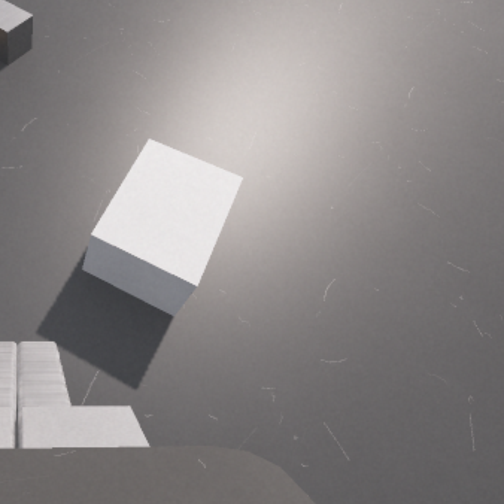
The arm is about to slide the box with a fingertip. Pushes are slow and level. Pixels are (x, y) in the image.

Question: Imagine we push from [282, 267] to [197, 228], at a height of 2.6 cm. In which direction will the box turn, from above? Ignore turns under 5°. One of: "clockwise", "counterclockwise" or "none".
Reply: none
